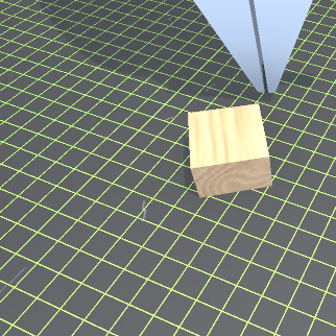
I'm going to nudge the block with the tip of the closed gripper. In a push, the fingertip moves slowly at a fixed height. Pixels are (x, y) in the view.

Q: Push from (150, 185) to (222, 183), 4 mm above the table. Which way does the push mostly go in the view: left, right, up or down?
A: right

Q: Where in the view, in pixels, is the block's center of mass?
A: (230, 149)

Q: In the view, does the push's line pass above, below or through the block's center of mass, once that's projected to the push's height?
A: Below it

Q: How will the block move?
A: It slides, and turns counterclockwise by about 40° (seen from above).
